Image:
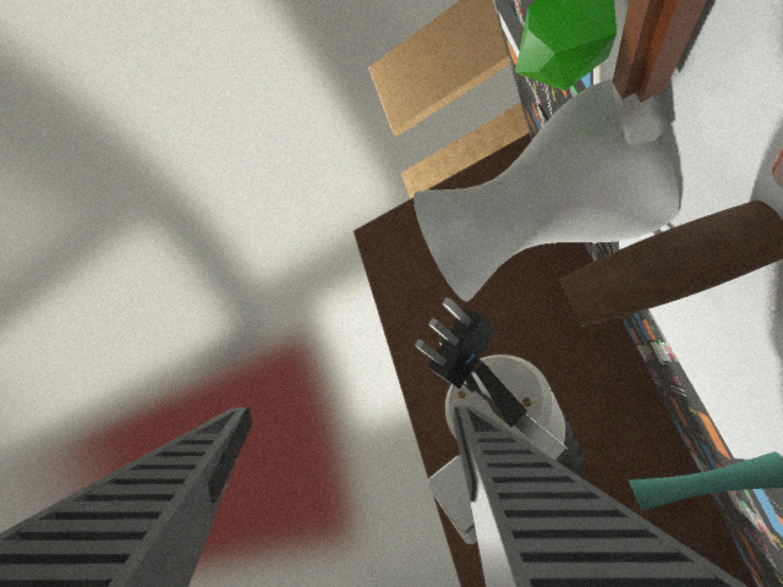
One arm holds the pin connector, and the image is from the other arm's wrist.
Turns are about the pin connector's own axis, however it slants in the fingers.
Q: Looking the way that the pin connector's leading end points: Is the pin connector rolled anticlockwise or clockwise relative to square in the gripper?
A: clockwise

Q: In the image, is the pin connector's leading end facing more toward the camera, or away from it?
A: toward

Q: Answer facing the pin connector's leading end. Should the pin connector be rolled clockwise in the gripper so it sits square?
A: yes

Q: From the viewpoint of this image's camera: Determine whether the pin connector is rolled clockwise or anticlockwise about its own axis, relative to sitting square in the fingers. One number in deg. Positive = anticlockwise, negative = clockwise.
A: 9
